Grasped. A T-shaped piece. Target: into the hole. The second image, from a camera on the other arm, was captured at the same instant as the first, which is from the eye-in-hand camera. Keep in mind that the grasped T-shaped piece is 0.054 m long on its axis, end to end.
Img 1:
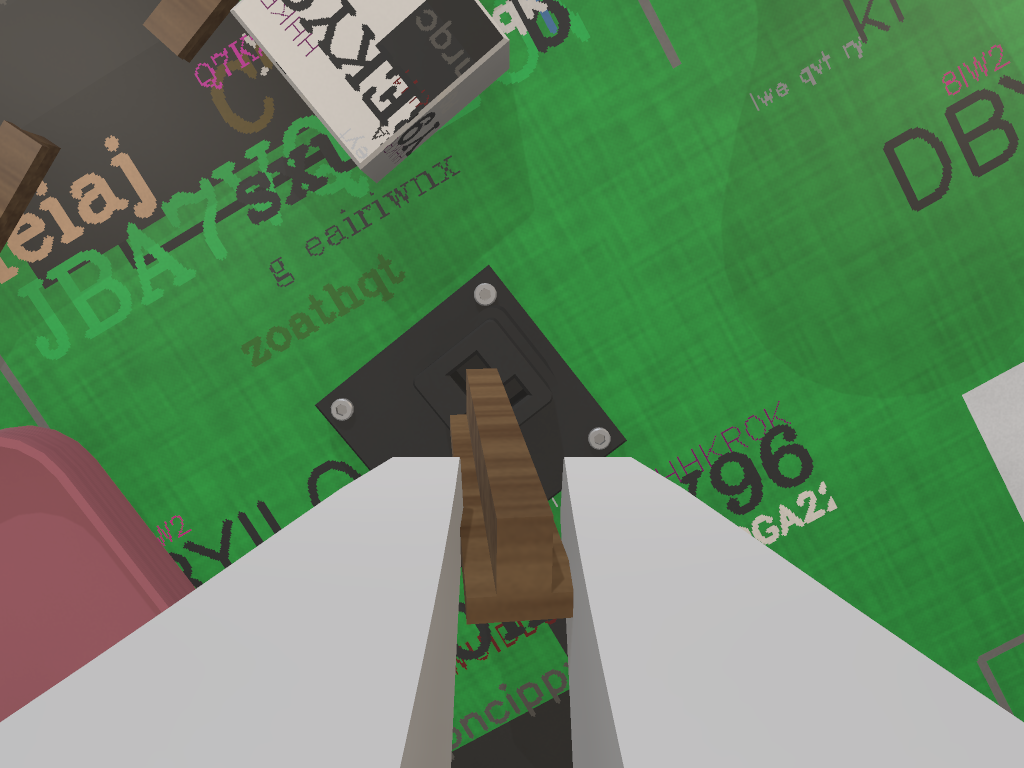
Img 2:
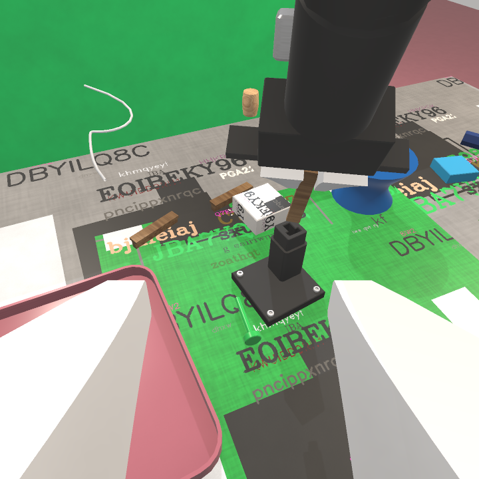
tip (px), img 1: x=481, y=399
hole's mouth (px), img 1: x=482, y=390
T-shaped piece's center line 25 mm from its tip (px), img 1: x=495, y=454
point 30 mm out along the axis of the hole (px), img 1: x=474, y=419
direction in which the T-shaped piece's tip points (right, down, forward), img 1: [-0.12, -0.27, 0.96]
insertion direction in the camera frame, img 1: [0.00, -0.13, 0.99]
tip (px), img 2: x=293, y=216
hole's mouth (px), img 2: x=290, y=228
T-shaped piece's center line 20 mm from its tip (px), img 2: x=299, y=200
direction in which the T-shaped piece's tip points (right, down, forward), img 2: [-0.12, 0.58, 0.81]
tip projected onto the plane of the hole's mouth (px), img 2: x=291, y=228
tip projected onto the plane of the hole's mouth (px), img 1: x=484, y=389

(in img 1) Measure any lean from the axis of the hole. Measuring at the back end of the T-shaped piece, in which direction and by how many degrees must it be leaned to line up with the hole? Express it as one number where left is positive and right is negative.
+7°

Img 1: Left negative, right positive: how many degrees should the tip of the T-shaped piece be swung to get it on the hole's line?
7°

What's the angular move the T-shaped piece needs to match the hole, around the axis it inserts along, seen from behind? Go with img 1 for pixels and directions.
38 degrees counterclockwise

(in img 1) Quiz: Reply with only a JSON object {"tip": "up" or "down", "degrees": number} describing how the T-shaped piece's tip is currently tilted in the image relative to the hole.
{"tip": "up", "degrees": 8}

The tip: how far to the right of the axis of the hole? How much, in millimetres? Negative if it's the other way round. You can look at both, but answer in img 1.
0

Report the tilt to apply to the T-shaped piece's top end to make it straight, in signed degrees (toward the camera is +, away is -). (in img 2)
-8°

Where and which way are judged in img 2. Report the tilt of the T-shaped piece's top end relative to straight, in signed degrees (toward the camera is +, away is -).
+8°
